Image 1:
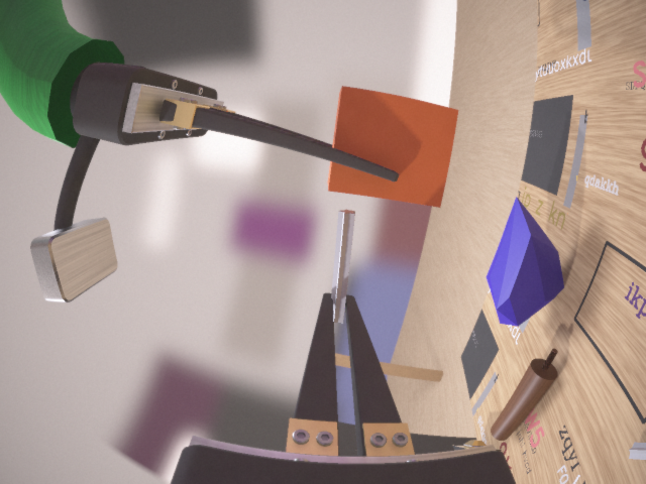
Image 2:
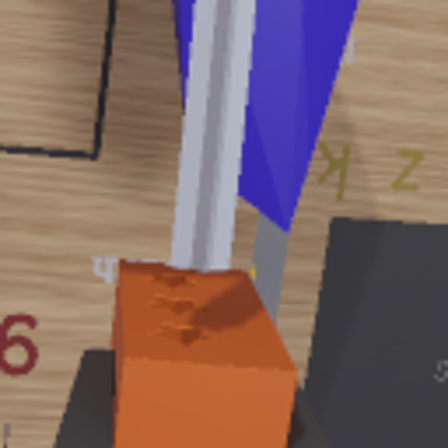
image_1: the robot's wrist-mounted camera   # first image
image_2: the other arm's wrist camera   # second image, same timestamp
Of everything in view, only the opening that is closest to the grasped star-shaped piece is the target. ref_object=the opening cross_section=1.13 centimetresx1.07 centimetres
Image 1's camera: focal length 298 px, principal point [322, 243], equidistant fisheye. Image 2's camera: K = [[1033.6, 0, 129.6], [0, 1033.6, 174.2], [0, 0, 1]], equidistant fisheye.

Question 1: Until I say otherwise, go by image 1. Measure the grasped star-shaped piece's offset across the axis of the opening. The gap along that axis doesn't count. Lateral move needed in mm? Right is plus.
2 mm

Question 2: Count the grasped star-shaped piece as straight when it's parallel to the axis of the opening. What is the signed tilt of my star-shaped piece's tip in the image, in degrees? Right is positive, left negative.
-4°

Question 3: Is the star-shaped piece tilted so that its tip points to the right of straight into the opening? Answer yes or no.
no

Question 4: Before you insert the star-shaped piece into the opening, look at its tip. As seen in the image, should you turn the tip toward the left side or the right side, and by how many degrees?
The right side, 4 degrees
